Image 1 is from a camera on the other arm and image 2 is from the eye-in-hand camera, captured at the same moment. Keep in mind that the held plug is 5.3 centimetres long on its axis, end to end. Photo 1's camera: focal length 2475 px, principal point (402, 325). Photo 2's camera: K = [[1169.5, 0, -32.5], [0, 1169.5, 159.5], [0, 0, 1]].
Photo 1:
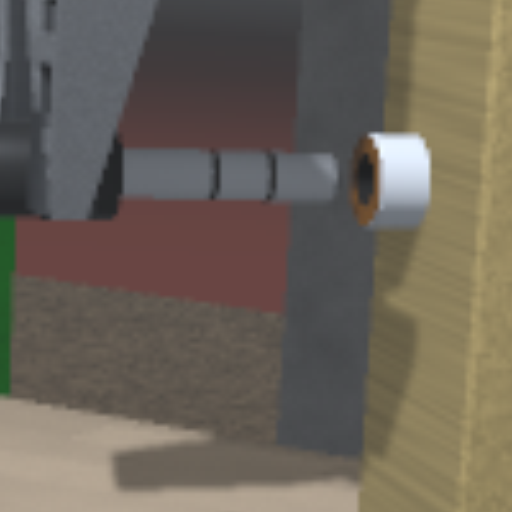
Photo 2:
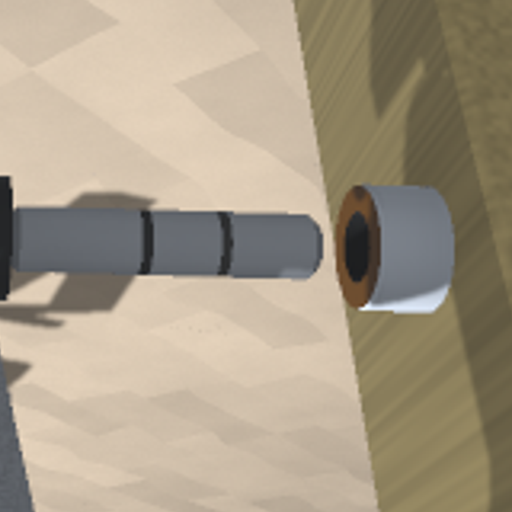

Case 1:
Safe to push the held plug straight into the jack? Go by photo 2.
Yes. It's lined up and straight, so guide it straight in.
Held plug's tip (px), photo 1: (335, 178)
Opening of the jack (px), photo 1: (365, 180)
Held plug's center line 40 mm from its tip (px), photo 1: (32, 170)
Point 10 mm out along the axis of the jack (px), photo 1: (293, 178)
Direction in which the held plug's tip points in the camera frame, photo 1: [0.93, 0.00, 0.36]
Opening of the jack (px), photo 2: (357, 247)
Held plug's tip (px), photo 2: (315, 247)
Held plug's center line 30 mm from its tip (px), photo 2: (7, 238)
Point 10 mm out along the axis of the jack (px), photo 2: (255, 244)
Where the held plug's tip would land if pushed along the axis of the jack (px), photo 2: (357, 248)
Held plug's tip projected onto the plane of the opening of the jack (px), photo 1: (365, 179)
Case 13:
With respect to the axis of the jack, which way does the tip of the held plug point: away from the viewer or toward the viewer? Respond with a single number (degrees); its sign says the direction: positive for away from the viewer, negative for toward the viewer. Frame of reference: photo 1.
0
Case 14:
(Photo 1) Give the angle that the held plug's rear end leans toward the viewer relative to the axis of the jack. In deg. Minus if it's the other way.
0
